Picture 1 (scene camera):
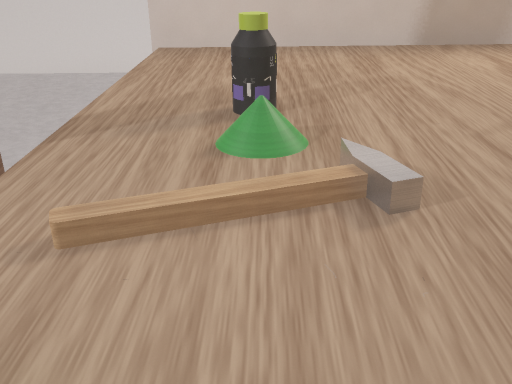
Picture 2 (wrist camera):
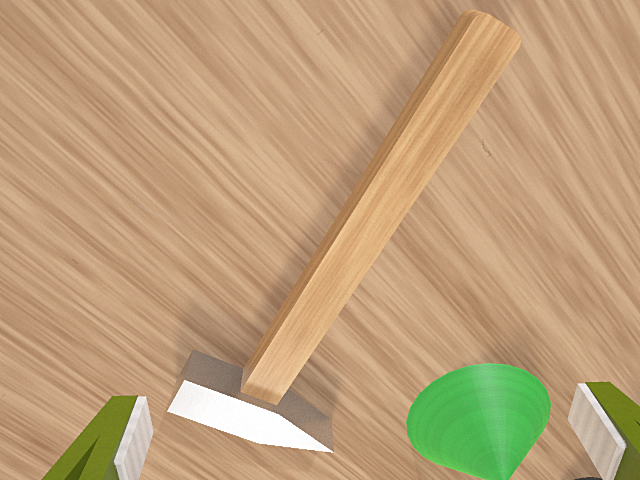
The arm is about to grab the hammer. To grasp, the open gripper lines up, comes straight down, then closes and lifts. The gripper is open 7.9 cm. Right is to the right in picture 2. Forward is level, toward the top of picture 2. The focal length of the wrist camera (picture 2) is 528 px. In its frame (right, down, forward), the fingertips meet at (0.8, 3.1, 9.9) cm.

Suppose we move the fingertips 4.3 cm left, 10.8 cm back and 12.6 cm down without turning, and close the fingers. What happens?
It's held firmly, and lifts cleanly.
